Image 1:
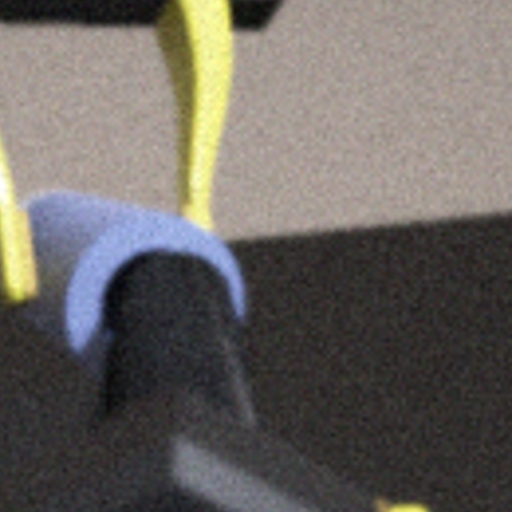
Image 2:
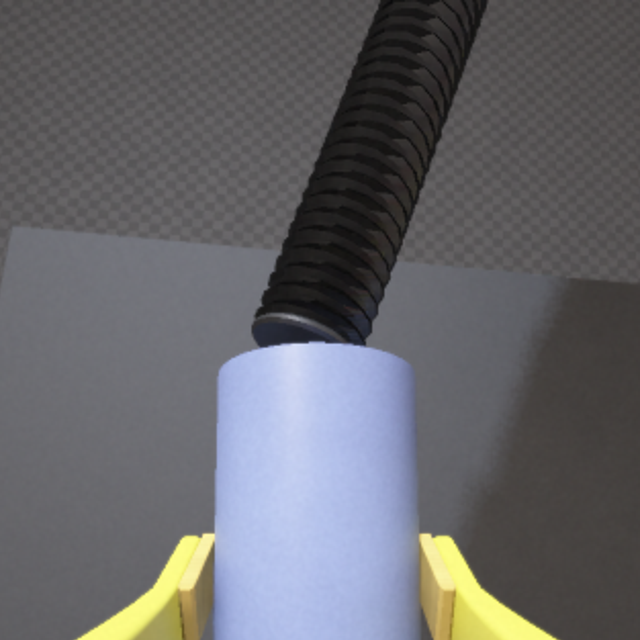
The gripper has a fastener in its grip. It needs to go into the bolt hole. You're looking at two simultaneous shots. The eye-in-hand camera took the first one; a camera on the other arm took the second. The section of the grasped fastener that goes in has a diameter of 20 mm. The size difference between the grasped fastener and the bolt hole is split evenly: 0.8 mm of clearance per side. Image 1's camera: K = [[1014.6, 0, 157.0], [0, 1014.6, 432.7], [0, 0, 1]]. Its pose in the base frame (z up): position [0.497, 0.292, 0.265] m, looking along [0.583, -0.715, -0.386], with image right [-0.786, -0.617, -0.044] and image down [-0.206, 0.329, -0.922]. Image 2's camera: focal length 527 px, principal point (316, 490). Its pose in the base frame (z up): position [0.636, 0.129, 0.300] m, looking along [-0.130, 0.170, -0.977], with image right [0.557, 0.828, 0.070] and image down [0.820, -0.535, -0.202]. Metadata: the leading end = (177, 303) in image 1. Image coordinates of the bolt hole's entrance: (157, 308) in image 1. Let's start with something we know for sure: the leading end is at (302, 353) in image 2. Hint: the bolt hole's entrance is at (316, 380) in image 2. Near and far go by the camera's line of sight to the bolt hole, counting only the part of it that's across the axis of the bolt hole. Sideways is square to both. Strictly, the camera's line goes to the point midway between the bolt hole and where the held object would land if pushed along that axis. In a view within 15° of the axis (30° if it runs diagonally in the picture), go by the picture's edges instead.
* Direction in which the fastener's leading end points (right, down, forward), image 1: [0.02, -0.35, 0.94]
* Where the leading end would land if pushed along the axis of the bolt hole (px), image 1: (169, 299)
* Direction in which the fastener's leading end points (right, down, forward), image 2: [-0.33, 0.93, -0.17]

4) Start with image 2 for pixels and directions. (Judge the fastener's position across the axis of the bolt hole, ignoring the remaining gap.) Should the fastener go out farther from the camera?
Yes

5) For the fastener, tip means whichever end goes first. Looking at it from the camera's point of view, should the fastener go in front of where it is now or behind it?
behind
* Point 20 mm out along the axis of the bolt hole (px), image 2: (316, 271)

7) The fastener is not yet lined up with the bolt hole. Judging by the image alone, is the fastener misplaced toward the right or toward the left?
Toward the left

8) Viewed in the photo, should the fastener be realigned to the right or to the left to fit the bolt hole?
Right
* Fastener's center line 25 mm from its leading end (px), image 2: (349, 229)

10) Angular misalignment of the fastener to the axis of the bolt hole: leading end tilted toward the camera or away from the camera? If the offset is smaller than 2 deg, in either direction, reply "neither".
Toward
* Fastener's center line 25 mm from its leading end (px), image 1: (177, 340)
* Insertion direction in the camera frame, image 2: [0.00, 0.99, -0.11]
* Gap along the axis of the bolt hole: 4.4 mm
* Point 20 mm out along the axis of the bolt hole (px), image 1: (195, 328)

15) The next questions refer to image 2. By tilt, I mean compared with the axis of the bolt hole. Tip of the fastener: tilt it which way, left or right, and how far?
19° to the right

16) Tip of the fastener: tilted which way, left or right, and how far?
19° to the left
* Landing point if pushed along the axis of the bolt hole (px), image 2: (302, 378)
